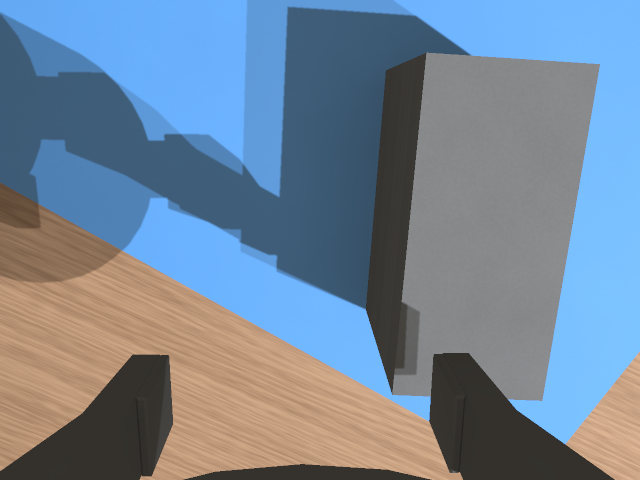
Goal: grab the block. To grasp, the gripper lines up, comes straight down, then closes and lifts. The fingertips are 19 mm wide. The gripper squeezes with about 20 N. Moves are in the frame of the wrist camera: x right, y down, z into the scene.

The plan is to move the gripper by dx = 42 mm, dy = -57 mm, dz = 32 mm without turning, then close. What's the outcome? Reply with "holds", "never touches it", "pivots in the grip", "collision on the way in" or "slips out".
holds

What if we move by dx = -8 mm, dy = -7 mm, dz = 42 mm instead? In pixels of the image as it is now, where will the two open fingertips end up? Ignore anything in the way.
(182, 332) and (381, 332)

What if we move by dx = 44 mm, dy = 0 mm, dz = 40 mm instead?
(340, 355) and (539, 354)

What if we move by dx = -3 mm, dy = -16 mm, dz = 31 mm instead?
(187, 308) and (399, 308)

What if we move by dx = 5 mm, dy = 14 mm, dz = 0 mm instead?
(192, 445) and (451, 442)

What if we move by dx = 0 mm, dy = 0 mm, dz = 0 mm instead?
(172, 389) and (431, 387)

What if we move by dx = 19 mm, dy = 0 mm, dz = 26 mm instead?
(259, 365) and (476, 364)
